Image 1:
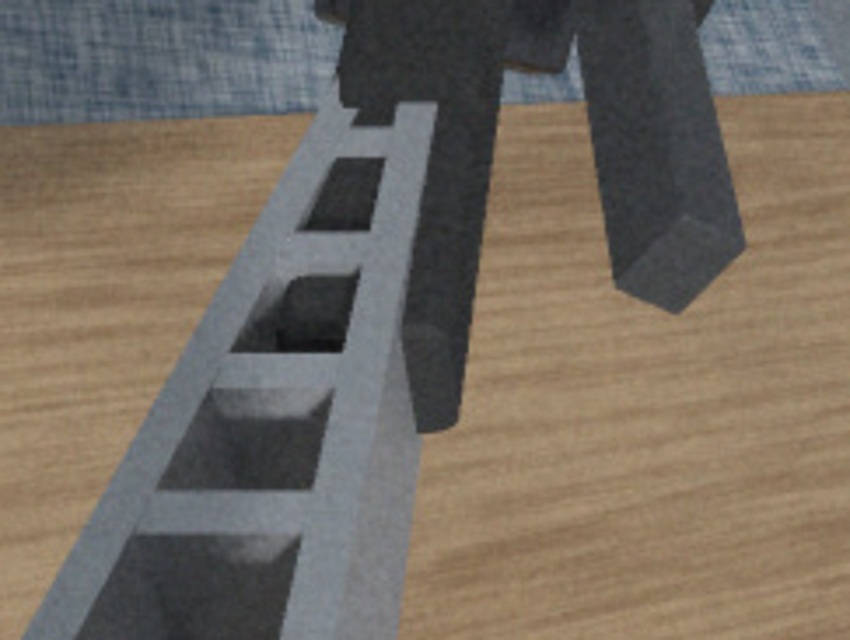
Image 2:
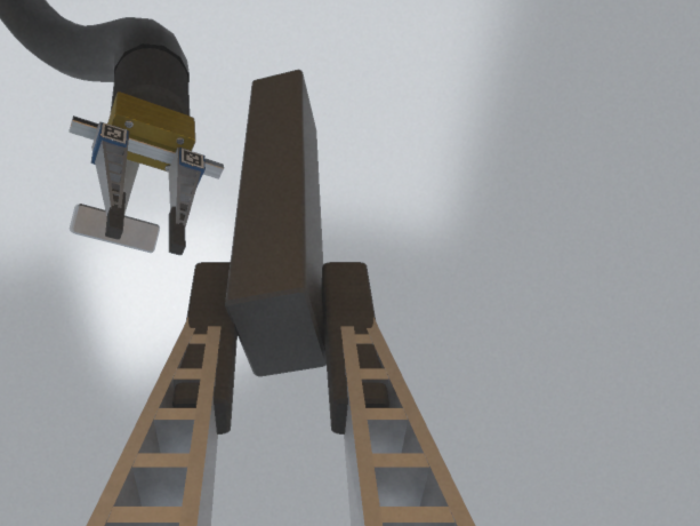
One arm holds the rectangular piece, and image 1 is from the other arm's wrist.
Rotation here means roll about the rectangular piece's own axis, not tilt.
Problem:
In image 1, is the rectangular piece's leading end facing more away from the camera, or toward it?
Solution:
Toward

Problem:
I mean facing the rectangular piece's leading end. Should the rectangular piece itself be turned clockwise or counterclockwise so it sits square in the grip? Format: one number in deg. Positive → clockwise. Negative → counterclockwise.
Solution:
-14
